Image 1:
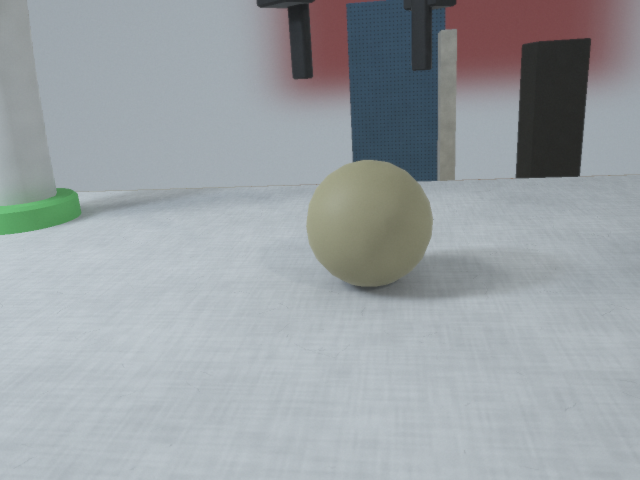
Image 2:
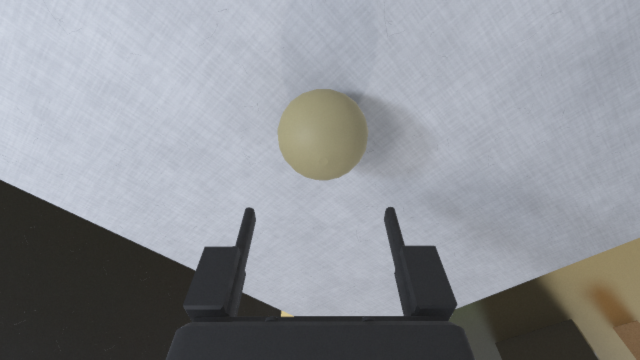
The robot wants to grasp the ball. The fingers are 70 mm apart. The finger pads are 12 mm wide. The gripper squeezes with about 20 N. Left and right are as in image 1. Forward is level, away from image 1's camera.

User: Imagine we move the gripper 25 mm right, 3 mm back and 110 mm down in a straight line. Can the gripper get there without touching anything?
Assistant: No.
